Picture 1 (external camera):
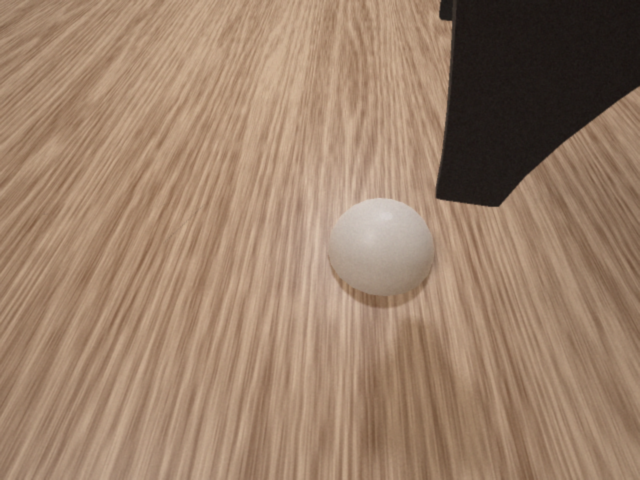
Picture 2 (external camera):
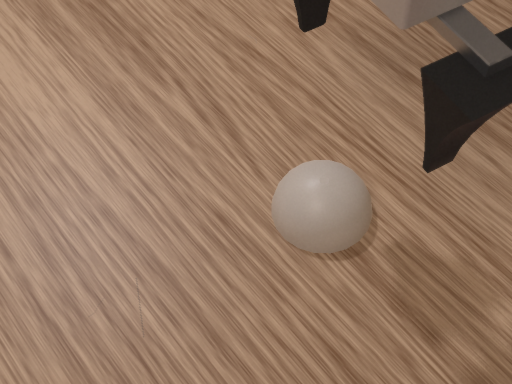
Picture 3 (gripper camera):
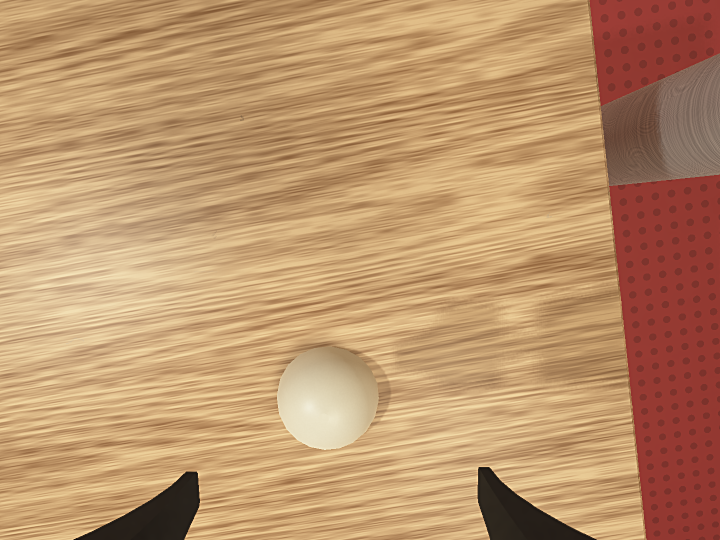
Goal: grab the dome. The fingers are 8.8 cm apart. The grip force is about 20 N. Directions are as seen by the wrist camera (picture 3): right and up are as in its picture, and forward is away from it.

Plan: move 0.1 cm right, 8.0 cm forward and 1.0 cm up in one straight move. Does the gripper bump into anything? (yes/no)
no

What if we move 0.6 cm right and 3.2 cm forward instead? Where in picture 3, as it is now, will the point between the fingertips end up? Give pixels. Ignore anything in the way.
(358, 445)

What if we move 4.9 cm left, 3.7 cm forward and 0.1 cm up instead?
(218, 437)
